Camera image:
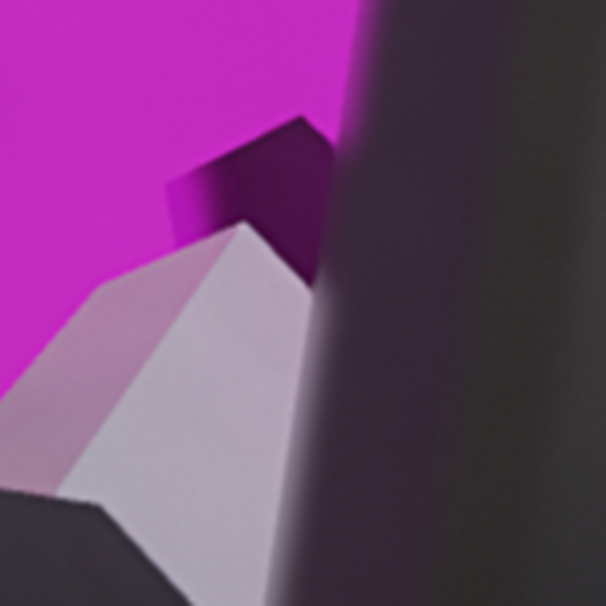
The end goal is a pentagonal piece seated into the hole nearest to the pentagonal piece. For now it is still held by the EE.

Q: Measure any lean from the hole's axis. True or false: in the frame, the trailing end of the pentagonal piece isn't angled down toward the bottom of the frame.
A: False
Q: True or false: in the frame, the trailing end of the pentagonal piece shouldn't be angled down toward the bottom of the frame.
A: True
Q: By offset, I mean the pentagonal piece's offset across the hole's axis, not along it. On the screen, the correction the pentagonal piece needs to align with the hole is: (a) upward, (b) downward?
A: (a) upward
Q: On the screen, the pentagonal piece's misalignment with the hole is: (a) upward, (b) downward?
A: (b) downward
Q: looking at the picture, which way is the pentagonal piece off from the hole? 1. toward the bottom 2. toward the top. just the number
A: 1
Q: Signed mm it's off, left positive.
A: -1.1 mm
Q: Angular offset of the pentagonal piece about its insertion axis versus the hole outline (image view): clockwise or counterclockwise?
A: clockwise
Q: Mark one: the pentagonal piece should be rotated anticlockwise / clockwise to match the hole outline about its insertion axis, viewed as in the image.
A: anticlockwise
